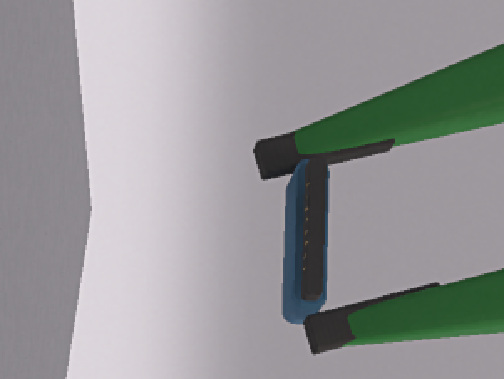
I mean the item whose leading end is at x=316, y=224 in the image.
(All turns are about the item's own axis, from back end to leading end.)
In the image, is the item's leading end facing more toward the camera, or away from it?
toward
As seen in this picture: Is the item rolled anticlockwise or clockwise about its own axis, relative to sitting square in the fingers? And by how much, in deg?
18 degrees clockwise
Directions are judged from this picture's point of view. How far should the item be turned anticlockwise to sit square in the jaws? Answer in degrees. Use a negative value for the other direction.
+18
